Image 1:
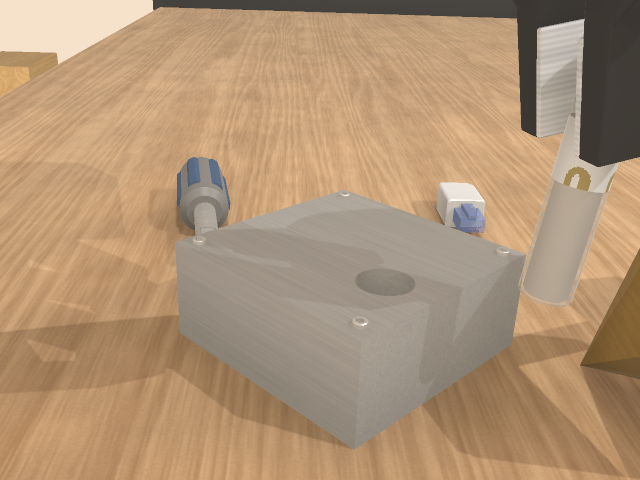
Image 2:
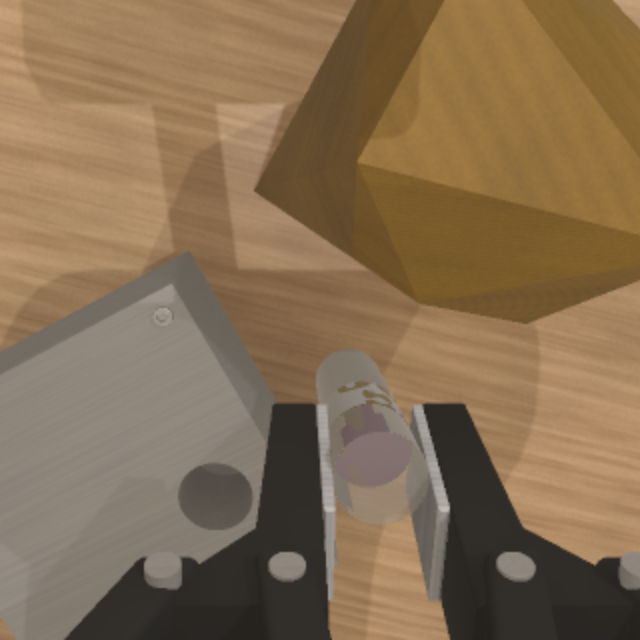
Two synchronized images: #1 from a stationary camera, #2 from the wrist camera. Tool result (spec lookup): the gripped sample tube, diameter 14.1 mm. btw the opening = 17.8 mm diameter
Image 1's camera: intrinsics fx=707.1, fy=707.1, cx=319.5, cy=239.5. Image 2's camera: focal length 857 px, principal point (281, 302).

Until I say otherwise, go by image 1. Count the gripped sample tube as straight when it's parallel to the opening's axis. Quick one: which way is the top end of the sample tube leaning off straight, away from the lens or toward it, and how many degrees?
Away from the lens, 4°
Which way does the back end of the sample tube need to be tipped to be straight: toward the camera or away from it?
The back end needs to be tipped toward the camera.
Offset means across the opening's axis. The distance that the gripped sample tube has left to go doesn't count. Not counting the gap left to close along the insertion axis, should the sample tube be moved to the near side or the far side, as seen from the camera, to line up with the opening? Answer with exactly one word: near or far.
far
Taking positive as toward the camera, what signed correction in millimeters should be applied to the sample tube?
-9.9 mm
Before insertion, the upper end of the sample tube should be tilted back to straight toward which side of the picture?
Left
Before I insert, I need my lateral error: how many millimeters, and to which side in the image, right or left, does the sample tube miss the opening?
43.3 mm, right
